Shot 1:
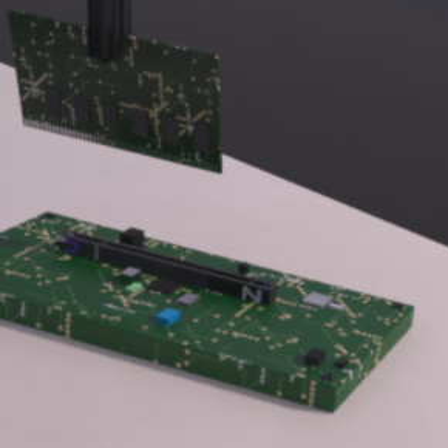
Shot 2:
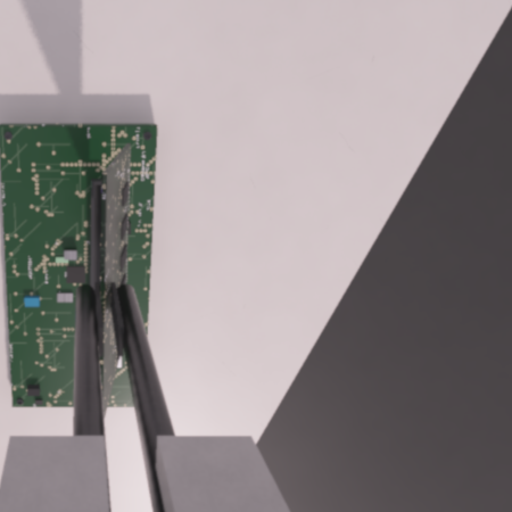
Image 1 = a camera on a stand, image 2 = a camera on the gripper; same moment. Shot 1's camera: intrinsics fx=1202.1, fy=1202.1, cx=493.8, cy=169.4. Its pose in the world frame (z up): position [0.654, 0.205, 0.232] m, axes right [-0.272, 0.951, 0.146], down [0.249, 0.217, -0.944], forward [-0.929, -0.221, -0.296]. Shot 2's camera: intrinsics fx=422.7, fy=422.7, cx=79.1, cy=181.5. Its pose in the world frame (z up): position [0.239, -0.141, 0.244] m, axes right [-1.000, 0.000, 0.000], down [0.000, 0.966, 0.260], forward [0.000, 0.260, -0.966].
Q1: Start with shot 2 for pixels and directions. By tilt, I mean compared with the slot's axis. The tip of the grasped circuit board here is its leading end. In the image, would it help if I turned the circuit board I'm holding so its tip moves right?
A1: No

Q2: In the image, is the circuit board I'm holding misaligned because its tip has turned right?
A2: Yes

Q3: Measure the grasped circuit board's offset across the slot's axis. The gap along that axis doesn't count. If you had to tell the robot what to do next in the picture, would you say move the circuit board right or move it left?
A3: I'd say move it left.

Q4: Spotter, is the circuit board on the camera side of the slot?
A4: Yes

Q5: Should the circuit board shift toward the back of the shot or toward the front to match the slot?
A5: Toward the back
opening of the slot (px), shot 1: (165, 258)
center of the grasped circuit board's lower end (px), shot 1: (121, 148)
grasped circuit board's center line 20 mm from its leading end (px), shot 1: (117, 107)
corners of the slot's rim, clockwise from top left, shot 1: (62, 233), (68, 231), (271, 284), (267, 287)
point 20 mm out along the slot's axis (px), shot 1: (168, 214)
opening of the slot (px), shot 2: (97, 268)
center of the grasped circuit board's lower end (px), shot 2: (126, 246)
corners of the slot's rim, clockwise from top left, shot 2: (94, 185), (101, 185), (99, 342), (93, 342)
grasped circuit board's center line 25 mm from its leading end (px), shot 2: (116, 271)
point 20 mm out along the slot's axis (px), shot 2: (98, 285)
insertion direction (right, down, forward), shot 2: [0.00, -0.26, 0.97]
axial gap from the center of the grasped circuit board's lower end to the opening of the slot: 39 mm
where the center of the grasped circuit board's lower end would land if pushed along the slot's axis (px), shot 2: (118, 217)
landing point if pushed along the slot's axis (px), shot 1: (116, 234)
